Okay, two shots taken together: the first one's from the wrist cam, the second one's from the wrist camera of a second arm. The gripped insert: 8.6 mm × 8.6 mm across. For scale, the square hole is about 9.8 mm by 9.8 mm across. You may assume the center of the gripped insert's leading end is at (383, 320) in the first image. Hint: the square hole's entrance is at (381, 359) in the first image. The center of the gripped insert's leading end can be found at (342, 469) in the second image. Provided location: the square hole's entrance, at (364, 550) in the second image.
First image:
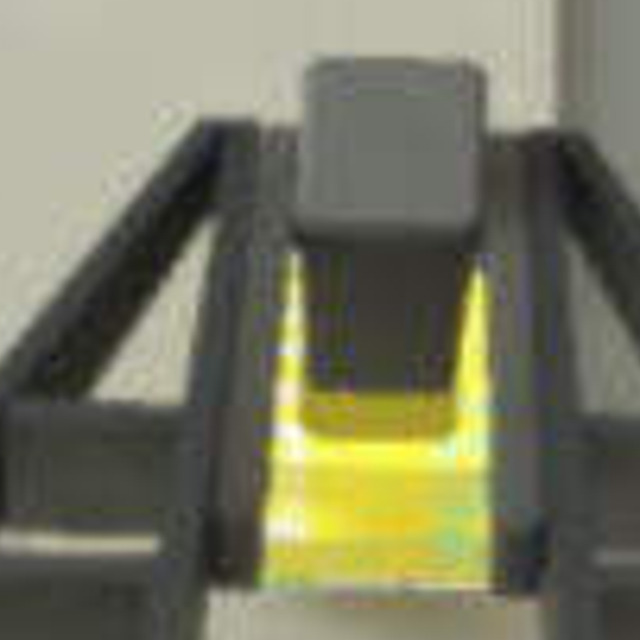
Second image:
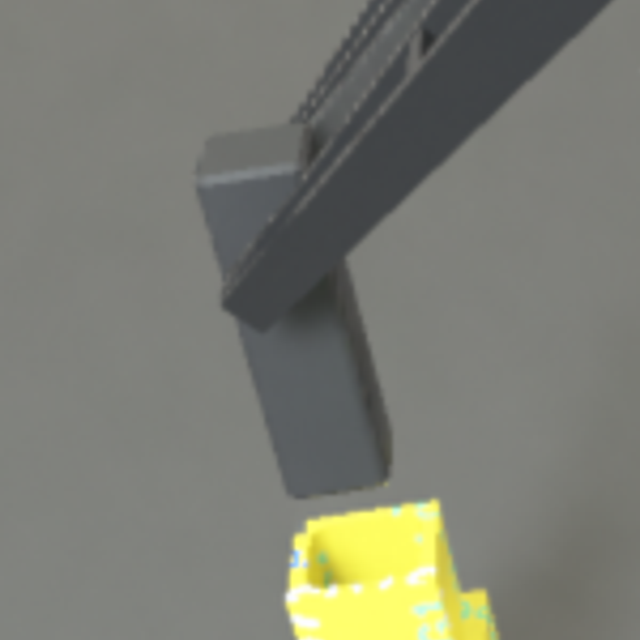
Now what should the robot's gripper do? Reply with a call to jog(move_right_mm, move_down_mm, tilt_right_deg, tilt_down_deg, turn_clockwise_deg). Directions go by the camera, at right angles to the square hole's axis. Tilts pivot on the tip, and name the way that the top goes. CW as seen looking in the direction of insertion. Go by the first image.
jog(0.0, 0.0, 0, 1, 0)
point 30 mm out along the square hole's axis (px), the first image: (387, 197)
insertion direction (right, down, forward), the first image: [-0.07, 0.42, 0.90]
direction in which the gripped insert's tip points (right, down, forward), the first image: [-0.07, 0.43, 0.90]
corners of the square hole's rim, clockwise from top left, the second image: (310, 528), (423, 511), (420, 574), (303, 592)
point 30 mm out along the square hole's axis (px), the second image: (278, 233)
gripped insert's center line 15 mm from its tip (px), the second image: (297, 310)
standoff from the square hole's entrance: 8 mm
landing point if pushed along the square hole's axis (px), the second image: (364, 550)
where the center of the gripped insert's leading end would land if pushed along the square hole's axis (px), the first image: (381, 358)
